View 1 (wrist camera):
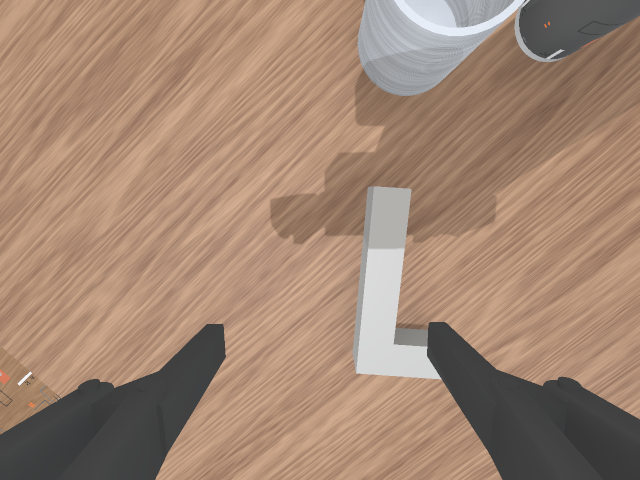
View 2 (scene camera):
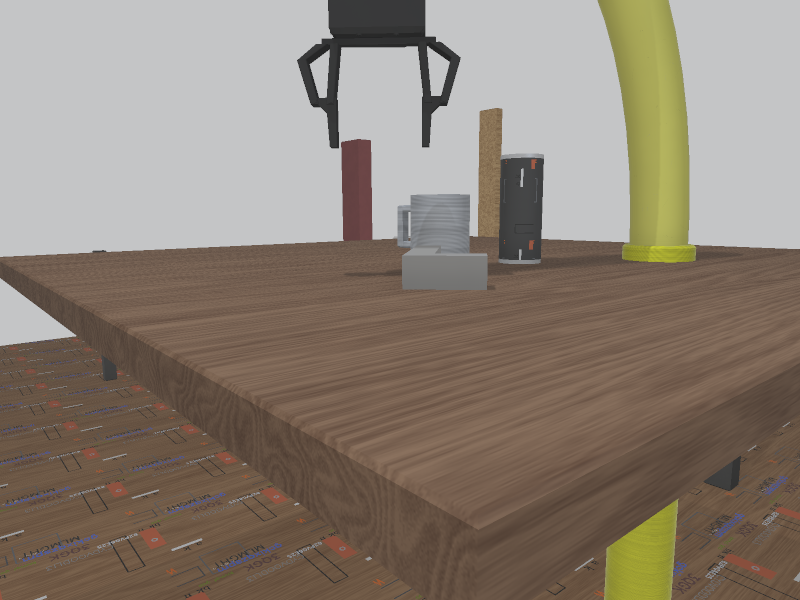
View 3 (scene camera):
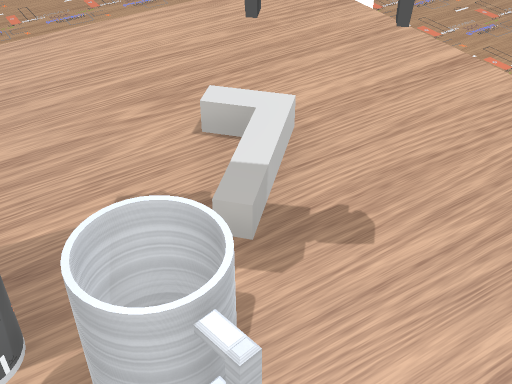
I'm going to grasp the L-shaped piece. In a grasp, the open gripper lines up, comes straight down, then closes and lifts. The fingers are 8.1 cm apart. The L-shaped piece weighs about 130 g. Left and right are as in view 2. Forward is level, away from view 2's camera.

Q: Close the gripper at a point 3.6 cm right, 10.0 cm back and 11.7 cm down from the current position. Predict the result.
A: The fingers miss it, and close on air.
